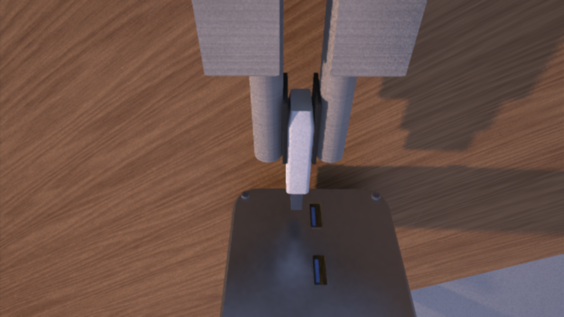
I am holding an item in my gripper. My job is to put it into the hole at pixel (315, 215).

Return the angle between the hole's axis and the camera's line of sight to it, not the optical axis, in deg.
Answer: 36°
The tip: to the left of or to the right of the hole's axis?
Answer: left
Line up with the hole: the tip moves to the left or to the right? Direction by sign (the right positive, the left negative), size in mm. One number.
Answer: 8.9
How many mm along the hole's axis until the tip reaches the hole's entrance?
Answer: 11.9 mm
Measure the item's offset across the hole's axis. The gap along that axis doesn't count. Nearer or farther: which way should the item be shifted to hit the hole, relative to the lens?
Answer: Farther
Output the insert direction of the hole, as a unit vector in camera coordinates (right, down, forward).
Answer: [0.00, 0.70, 0.71]
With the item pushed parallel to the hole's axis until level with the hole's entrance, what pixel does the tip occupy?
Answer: x=295, y=215
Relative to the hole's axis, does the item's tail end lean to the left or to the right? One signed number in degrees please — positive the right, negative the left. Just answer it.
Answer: 0
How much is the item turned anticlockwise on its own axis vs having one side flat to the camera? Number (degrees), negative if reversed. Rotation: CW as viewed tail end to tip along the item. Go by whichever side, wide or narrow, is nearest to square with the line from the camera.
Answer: 4
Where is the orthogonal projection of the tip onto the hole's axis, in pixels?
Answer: x=317, y=198
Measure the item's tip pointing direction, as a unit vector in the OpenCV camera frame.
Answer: [0.00, 0.70, 0.71]
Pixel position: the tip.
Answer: x=296, y=198
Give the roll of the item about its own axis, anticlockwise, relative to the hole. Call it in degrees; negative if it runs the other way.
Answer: 0
